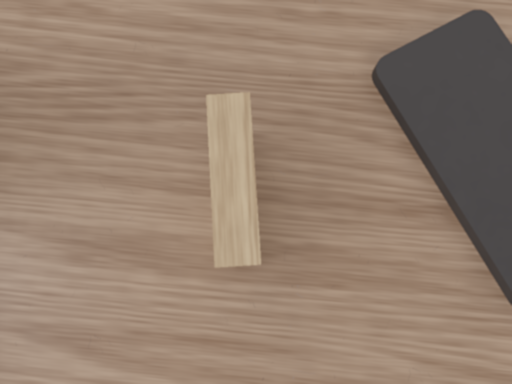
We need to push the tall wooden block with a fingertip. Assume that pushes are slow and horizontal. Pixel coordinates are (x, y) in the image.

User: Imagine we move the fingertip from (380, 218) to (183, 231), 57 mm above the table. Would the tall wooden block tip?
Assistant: Yes.
